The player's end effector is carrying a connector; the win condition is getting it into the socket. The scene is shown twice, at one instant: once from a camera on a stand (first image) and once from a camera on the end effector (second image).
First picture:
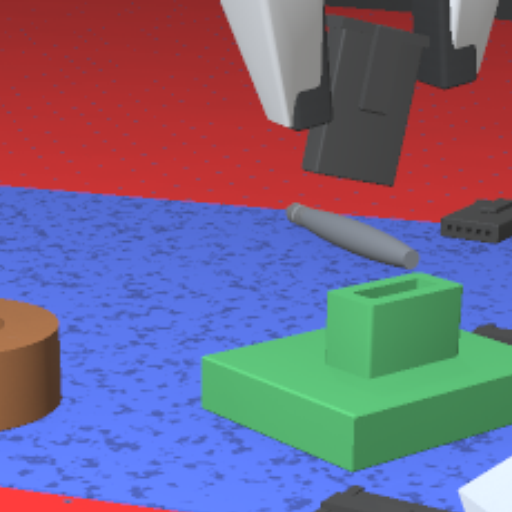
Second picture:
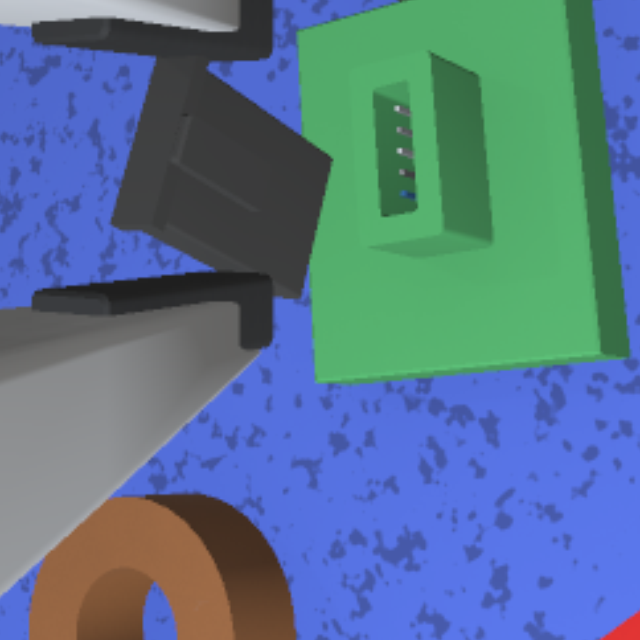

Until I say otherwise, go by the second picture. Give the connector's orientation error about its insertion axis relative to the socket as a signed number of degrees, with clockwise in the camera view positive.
10°

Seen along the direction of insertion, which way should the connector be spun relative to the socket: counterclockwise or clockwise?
It should be spun counterclockwise.

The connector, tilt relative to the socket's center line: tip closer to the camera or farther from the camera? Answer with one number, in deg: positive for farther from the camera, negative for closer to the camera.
-5

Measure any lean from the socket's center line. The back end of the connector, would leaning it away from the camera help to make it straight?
No

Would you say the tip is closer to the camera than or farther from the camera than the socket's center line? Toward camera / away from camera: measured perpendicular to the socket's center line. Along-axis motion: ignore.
closer

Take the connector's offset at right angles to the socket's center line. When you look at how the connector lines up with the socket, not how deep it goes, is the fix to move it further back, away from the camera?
Yes

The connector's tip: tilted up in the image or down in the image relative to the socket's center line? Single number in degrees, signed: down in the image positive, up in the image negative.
12

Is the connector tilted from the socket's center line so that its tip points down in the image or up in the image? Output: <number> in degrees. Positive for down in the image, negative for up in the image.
12

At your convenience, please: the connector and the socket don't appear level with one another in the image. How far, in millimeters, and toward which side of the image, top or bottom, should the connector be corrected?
Toward the top, 12.8 mm

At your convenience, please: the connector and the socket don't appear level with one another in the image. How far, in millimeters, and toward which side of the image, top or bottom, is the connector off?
Toward the bottom, 12.8 mm

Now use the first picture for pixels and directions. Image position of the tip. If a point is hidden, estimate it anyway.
[347, 178]

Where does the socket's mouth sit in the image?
[395, 288]

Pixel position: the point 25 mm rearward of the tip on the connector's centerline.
[376, 38]

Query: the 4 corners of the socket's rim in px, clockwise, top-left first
[351, 292], [418, 278], [439, 284], [372, 299]

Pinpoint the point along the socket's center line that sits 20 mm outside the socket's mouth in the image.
[401, 185]

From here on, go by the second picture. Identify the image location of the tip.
[300, 227]

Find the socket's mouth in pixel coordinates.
[394, 148]

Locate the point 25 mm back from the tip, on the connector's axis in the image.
[167, 145]

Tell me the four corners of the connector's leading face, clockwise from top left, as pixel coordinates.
[298, 158], [335, 157], [302, 300], [265, 297]

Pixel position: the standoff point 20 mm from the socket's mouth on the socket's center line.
[311, 120]

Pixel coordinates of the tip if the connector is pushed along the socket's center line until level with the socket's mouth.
[397, 248]

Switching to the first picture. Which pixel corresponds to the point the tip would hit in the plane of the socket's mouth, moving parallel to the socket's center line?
[342, 298]
